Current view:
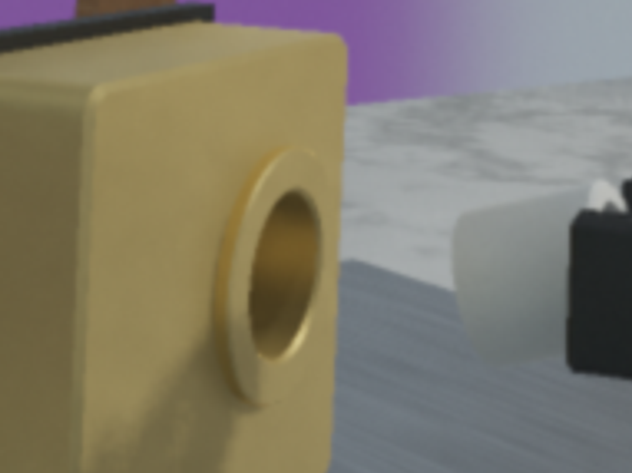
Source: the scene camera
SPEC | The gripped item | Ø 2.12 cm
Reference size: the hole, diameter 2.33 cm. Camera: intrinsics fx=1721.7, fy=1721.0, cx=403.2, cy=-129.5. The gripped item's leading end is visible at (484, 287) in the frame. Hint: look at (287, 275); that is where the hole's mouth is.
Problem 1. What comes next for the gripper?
Tilt the gripped item's tail end 17 deg down in the image and 5 deg away from the camera, pivoting on its leading end. Move the gripped item 0.2 cm down in the image. Then push it straight in.
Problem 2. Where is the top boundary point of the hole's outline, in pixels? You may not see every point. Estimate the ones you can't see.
(299, 192)
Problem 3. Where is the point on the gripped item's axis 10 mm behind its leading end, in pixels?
(553, 274)
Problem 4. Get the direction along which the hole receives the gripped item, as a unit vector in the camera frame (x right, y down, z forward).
[-0.93, -0.04, 0.36]
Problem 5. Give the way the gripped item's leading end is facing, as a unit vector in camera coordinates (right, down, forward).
[-0.90, 0.27, 0.35]
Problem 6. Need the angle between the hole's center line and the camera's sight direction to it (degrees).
67 deg
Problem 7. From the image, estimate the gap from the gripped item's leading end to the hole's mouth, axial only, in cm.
2.9 cm
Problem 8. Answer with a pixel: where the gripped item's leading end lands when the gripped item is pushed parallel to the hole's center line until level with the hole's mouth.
(289, 260)
